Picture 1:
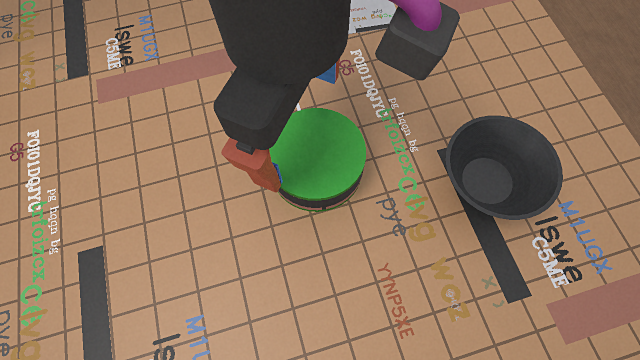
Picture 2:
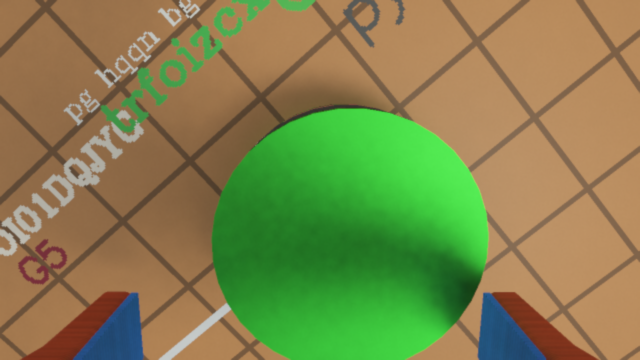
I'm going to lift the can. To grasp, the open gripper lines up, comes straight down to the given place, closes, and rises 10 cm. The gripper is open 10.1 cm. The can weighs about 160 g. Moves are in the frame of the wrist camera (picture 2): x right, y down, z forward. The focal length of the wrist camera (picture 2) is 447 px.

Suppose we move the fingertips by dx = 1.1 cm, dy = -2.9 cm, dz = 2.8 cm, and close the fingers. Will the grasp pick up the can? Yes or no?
Yes

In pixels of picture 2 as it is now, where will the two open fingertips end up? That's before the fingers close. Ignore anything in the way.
(202, 219) and (481, 220)

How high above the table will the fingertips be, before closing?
1.0 cm
